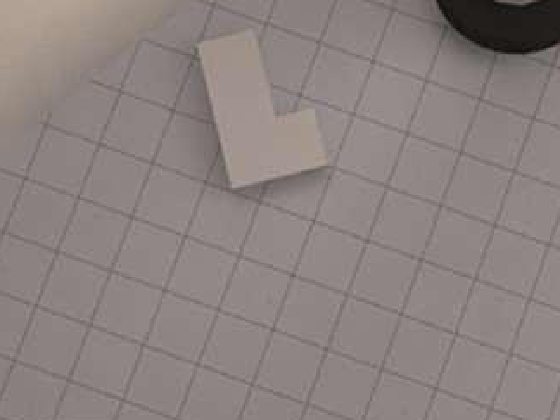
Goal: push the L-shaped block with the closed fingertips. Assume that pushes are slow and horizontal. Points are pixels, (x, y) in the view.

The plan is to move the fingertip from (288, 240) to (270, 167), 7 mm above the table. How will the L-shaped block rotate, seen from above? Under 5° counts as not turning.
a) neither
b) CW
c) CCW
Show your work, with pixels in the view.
In the view, it goes mostly up.
The center of mass is at (256, 117).
The push's line passes through the center of mass.
Pushing up, through the center of mass, slides it with almost no turn.
Answer: a
